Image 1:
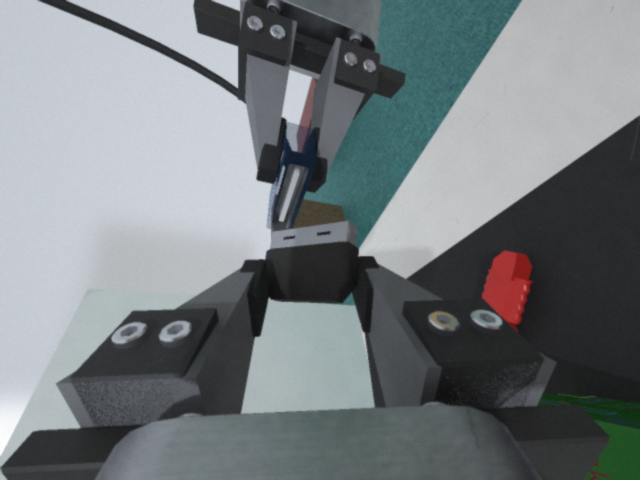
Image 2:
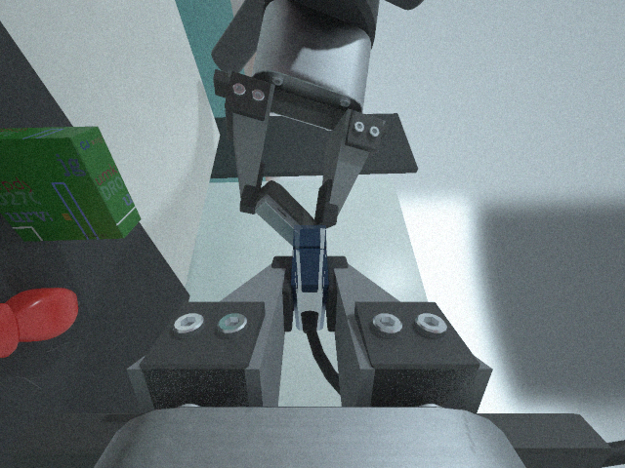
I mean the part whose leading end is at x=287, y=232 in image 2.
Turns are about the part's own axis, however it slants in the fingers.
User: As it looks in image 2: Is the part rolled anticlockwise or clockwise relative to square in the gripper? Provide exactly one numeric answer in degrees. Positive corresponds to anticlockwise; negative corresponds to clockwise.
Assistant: -32
